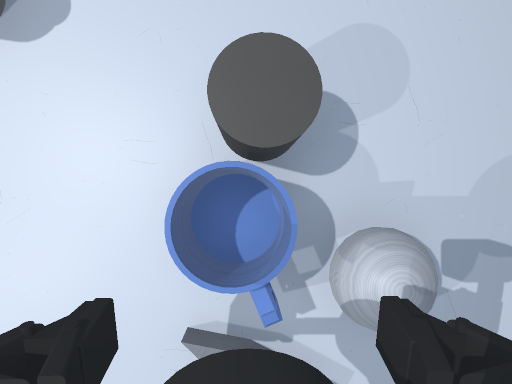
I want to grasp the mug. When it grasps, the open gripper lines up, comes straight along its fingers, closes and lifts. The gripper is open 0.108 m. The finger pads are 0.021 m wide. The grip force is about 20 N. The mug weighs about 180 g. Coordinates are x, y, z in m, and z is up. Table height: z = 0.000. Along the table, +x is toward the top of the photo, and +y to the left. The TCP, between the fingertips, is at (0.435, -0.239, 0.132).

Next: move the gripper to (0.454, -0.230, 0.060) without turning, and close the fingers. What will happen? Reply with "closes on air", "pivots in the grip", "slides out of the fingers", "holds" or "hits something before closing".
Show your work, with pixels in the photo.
Open fingertips: (146, 249) and (321, 248)
Their height above the table: 0.060 m
Way in: clear.
The fingers overlap it by 0.020 m from their tips.
Width at the pads: 0.074 m
Once gripped, the pads press on it head-on.
Weight: about 180 g
Center of mass: (237, 229)
The pads can hold that.
Answer: holds
